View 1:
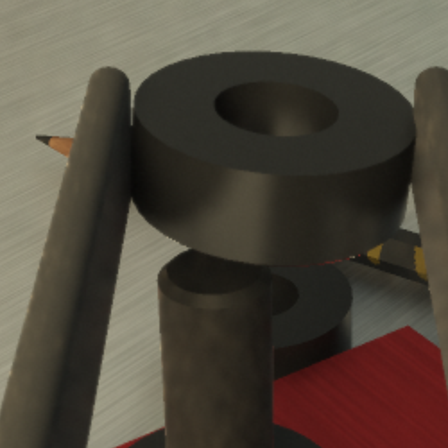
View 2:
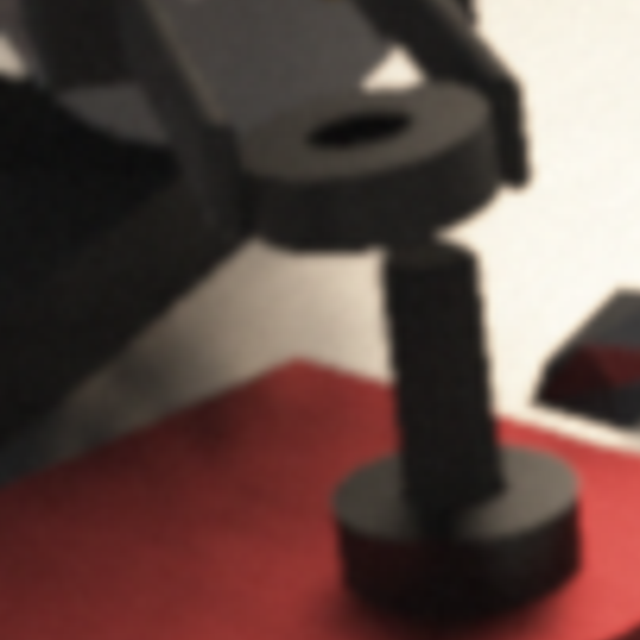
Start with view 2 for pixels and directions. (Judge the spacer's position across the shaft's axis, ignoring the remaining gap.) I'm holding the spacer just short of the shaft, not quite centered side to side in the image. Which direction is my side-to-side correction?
Rightward.
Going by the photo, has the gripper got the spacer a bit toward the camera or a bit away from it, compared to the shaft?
A bit toward the camera, 4.0 mm.
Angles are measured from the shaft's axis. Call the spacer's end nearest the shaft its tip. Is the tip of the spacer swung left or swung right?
It's swung right.
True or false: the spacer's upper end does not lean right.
true
